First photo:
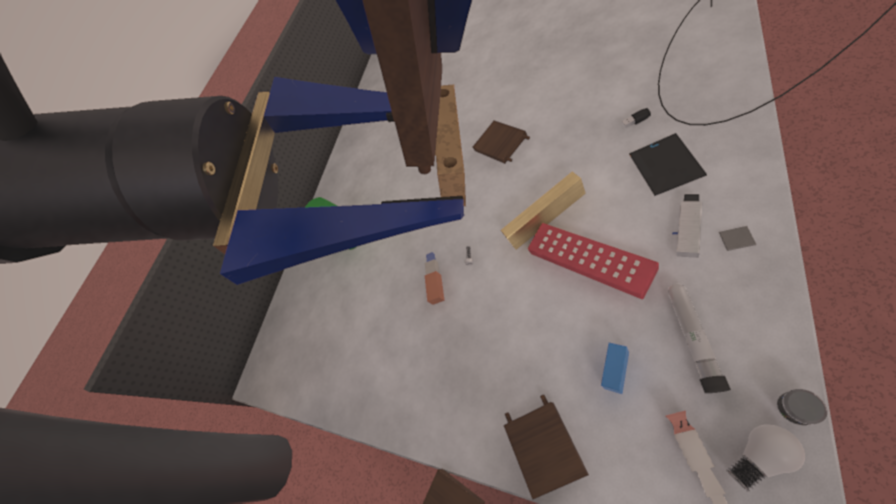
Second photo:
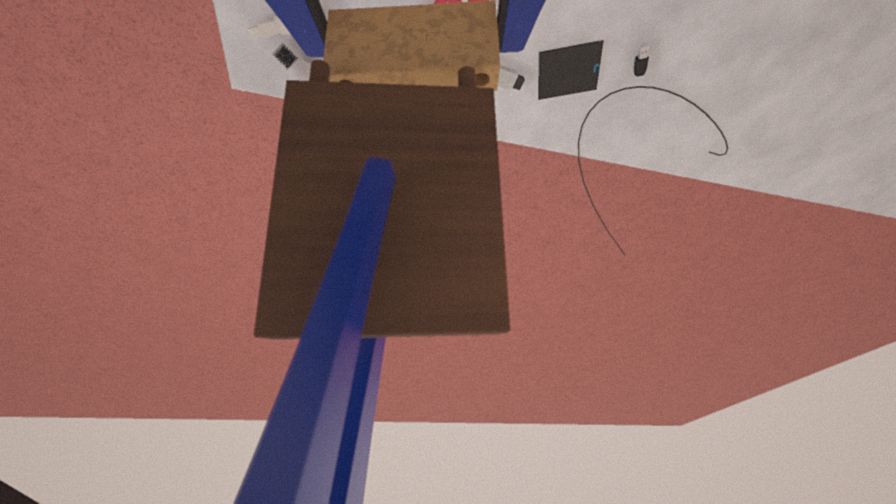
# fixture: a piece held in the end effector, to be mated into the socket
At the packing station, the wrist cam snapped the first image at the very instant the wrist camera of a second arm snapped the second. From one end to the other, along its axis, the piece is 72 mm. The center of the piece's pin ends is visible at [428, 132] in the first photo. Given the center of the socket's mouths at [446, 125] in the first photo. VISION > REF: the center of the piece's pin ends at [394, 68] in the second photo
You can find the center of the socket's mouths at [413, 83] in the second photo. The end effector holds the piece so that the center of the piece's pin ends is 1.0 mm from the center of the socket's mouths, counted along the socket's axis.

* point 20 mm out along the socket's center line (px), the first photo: [442, 84]
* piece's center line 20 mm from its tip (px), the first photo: [422, 91]
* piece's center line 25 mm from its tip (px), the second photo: [392, 147]
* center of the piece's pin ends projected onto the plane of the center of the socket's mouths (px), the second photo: [395, 65]
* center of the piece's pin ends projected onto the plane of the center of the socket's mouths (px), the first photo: [429, 134]
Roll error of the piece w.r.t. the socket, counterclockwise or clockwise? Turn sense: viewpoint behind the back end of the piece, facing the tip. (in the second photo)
clockwise
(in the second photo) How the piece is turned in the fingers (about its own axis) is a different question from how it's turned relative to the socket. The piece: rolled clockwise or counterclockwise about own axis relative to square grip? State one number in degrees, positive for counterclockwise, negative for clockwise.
-4
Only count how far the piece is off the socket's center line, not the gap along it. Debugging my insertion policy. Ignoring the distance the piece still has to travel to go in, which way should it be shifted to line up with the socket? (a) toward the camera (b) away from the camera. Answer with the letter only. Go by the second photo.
b
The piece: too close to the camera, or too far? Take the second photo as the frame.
Too close
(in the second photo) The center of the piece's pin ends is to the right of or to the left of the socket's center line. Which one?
left
